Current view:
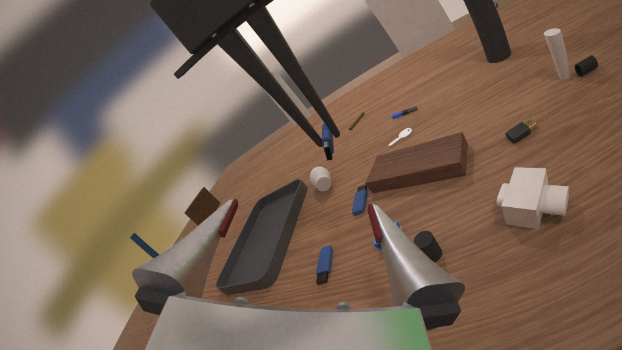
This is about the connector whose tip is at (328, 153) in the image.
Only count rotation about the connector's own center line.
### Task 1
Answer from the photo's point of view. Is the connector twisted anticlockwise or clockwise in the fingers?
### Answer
clockwise
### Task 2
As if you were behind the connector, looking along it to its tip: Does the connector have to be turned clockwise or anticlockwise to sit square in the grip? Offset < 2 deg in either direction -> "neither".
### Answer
clockwise
